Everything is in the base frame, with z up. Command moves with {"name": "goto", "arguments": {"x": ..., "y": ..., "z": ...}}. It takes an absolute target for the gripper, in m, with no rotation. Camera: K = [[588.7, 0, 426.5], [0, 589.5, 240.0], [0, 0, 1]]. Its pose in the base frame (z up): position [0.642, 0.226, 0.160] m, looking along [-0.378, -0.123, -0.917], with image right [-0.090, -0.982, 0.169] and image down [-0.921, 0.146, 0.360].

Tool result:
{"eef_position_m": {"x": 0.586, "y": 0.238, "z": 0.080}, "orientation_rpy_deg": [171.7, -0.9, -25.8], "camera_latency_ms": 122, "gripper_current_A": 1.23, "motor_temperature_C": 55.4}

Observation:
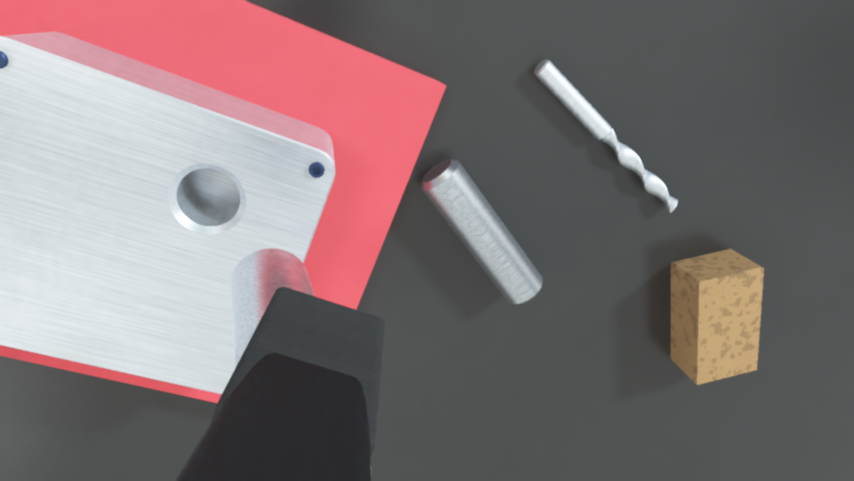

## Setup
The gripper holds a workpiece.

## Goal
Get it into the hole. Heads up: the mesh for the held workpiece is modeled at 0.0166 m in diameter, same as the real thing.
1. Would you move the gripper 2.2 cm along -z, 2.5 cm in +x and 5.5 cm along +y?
{"name": "goto", "arguments": {"x": 0.611, "y": 0.293, "z": 0.058}}
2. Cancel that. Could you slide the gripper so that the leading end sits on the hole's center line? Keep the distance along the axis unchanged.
{"name": "goto", "arguments": {"x": 0.594, "y": 0.256, "z": 0.080}}
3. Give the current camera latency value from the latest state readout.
122 ms
